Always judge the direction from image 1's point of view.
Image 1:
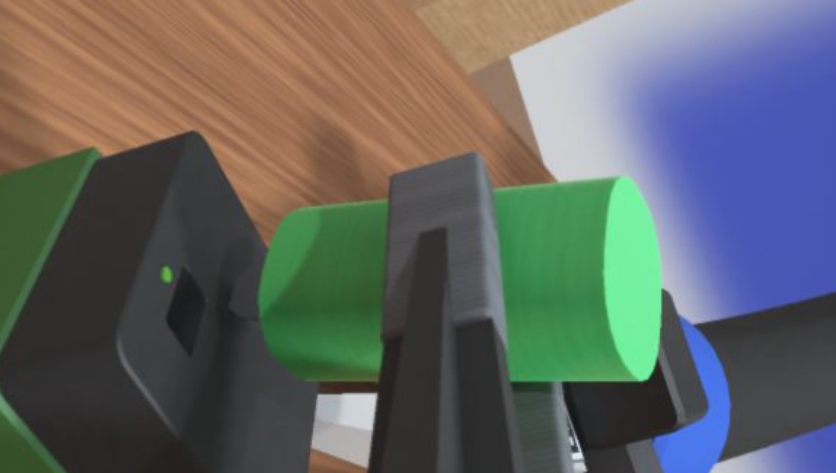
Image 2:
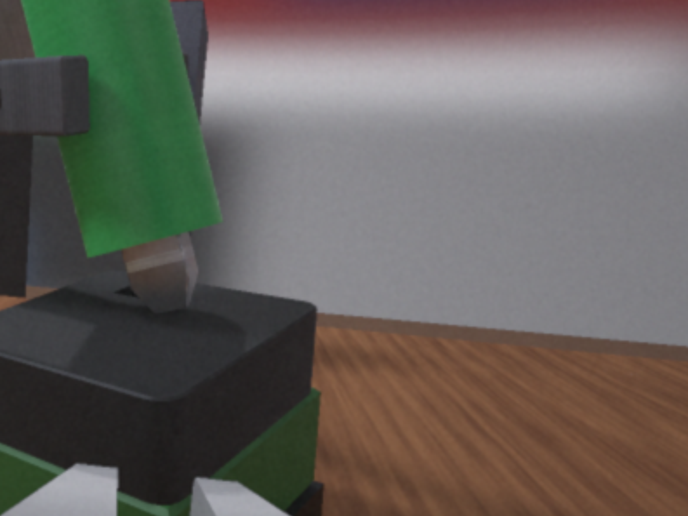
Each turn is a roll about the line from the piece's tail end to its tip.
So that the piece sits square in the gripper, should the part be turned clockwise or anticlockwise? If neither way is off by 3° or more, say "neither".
clockwise

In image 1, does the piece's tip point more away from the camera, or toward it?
away
